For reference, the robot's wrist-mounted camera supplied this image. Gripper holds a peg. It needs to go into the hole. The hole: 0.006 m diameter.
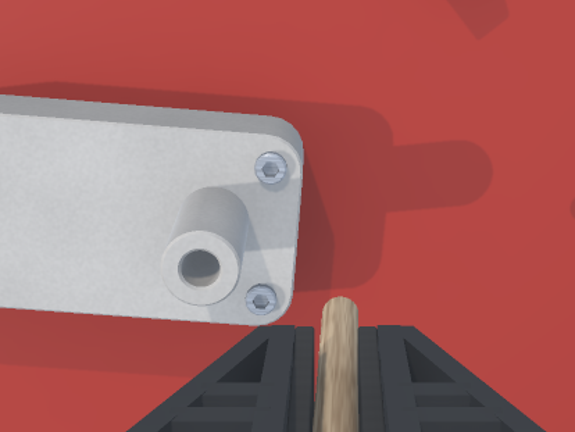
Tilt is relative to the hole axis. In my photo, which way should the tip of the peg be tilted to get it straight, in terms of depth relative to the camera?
Toward the camera

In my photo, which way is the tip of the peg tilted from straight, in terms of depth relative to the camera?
Away from the camera

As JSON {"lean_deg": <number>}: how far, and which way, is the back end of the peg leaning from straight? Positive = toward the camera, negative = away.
{"lean_deg": 1.7}

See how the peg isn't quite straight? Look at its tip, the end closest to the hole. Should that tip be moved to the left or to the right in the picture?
Left

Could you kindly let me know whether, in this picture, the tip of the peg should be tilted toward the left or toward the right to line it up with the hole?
The tip should be tilted toward the left.

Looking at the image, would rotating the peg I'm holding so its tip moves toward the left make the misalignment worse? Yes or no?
No

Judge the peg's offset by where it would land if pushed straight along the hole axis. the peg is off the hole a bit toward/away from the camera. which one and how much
away, 5 mm

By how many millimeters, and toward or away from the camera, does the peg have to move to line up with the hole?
5 mm toward the camera.

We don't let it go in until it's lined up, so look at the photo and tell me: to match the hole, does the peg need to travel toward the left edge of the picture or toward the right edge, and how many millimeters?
Toward the left edge, 22 mm

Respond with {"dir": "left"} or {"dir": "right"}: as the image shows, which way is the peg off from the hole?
{"dir": "right"}
